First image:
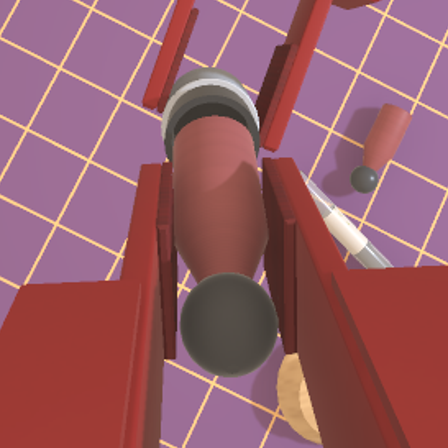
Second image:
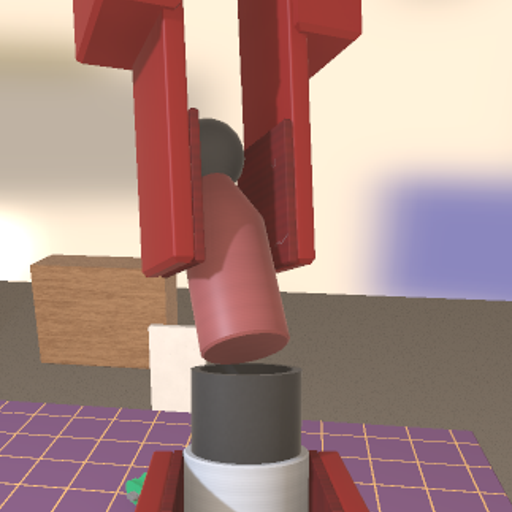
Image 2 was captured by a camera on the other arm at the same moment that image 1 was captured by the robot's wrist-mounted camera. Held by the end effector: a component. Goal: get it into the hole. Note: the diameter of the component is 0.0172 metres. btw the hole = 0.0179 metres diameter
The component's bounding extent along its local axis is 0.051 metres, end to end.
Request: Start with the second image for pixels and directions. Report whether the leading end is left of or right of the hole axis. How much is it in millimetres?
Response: Left, 0.1 mm
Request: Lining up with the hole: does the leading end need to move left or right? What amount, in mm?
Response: Right, 0.1 mm
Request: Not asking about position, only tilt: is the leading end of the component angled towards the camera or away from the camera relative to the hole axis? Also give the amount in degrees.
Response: Towards, 23.5°
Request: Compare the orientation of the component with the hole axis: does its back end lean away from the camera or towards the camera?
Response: Away
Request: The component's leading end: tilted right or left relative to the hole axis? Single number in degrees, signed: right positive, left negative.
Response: 10.9
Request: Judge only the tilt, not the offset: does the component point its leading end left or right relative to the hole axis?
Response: Right
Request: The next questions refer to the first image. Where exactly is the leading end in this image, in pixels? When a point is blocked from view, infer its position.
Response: (213,146)
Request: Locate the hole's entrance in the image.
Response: (212,142)
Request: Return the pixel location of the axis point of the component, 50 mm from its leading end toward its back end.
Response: (232,363)
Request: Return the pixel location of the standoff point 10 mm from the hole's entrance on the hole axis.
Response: (213,154)
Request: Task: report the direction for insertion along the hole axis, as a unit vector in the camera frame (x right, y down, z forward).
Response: [0.00, -0.15, 0.99]
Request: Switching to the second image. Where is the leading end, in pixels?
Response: (245,349)
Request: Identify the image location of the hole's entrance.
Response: (246,368)
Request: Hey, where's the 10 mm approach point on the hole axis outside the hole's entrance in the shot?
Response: (246,316)
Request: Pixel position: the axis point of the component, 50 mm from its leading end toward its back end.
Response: (202,131)
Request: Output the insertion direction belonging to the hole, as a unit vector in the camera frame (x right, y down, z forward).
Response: [0.00, 0.99, 0.12]
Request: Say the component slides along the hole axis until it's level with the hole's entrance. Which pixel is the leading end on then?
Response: (245,368)
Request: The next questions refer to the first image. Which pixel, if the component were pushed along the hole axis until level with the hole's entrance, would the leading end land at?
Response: (212,142)
